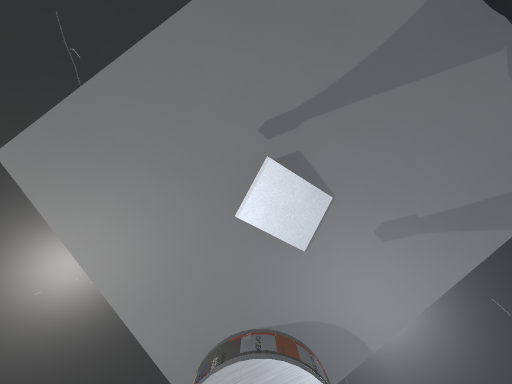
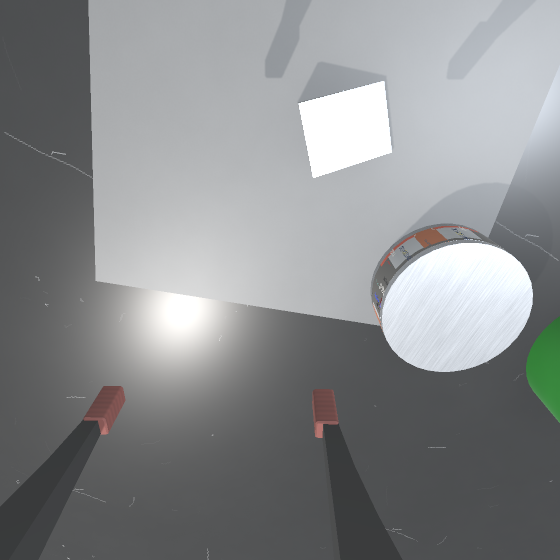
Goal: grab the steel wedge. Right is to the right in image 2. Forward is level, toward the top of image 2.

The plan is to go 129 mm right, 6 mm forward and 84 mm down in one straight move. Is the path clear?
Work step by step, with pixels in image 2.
Path of the gripper's tip: (218, 394) to (486, 279)
Height above the table: 129 mm to 45 mm
Nothing is in the way.
Answer: Yes
